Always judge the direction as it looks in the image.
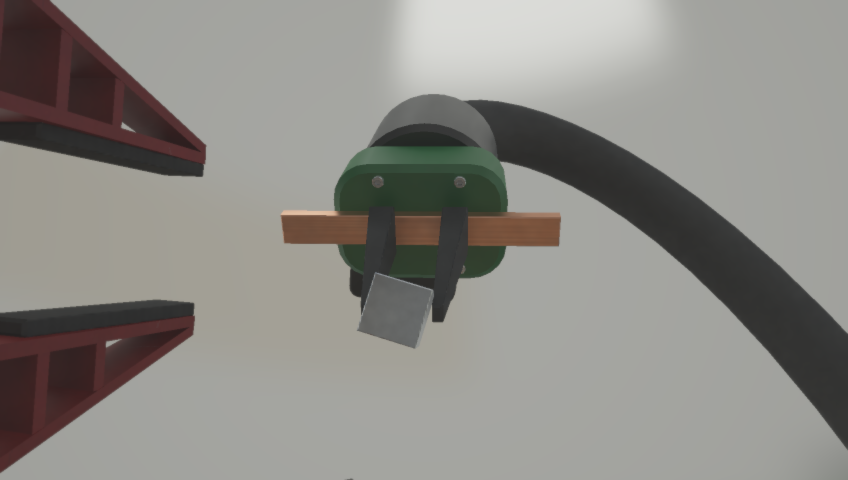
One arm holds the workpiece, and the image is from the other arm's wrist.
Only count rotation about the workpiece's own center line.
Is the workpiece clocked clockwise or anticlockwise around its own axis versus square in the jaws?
clockwise
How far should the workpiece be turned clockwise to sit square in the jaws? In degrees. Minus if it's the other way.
-16
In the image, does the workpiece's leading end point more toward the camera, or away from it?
toward
